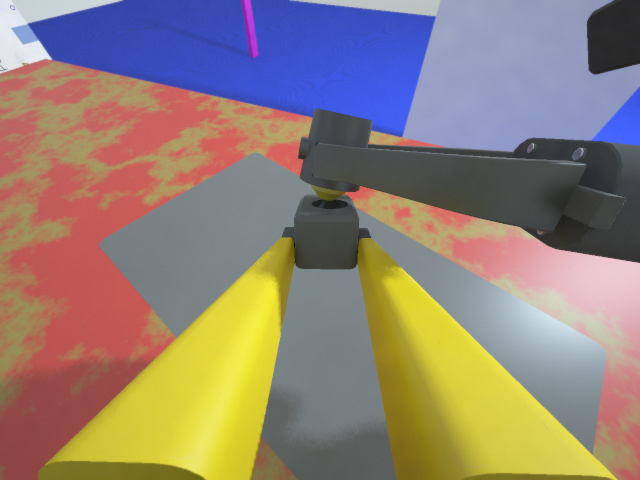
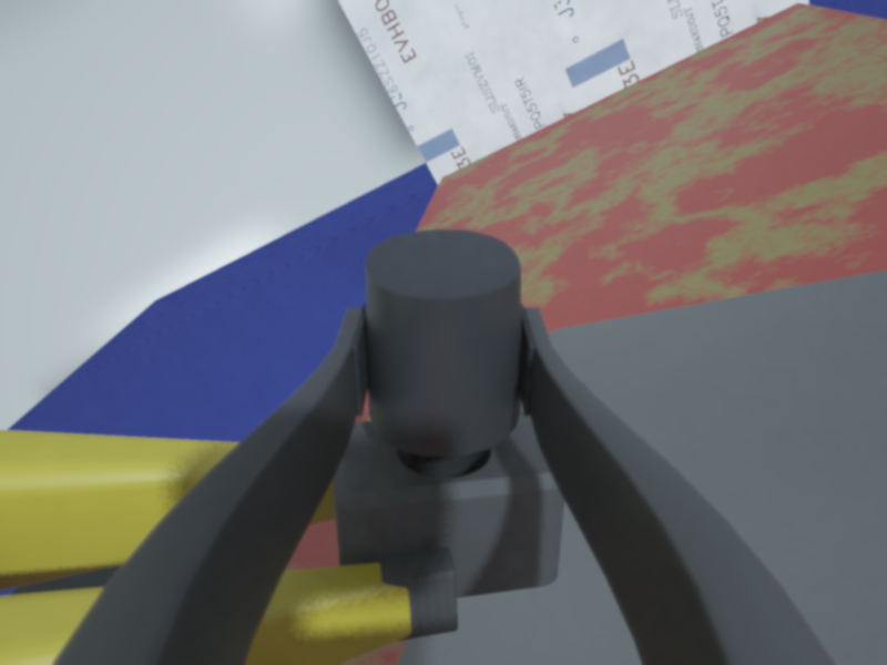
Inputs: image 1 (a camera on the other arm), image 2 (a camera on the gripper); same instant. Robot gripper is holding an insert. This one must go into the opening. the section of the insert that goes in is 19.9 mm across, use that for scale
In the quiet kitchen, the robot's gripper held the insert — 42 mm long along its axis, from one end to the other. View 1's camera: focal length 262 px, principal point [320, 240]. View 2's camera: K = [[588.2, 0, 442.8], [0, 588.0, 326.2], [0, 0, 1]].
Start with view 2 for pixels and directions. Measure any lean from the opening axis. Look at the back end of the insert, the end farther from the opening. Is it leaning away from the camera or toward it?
Toward it
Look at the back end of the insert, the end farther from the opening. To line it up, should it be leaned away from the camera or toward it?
Away
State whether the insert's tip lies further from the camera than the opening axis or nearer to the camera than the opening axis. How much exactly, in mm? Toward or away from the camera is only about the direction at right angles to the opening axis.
Further, 2 mm
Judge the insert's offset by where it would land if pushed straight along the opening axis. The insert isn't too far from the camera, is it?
Yes, it is.
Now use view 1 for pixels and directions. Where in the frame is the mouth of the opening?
[329, 203]
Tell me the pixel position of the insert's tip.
[326, 198]
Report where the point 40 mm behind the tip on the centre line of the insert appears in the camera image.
[342, 120]
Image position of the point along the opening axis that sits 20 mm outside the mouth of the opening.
[330, 166]
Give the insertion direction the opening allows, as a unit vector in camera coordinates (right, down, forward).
[0.00, 0.92, 0.39]
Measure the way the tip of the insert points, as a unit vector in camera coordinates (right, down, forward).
[-0.19, 0.89, 0.42]
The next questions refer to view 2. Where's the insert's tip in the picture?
[443, 433]
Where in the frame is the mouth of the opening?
[444, 450]
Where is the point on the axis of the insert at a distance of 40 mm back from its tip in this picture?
[442, 271]
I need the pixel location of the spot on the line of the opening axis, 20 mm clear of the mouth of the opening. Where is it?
[444, 368]
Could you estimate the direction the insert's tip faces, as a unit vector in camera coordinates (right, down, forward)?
[0.01, 0.85, 0.53]
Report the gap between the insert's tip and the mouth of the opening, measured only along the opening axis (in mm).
3 mm
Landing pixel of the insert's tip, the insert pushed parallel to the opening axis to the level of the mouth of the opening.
[443, 445]
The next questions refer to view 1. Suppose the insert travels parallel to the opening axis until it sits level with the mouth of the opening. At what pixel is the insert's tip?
[326, 203]
